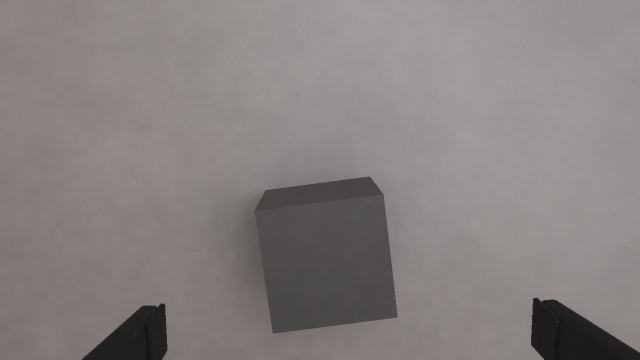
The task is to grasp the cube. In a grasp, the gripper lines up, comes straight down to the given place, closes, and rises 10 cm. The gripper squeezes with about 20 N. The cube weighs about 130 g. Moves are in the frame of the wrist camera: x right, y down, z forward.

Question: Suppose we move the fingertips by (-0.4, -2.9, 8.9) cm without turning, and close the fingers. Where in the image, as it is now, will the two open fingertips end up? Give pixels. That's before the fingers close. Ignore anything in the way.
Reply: (213, 208) and (445, 206)

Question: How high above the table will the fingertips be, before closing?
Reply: 2.7 cm

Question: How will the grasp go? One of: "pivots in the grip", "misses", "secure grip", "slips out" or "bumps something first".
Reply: secure grip
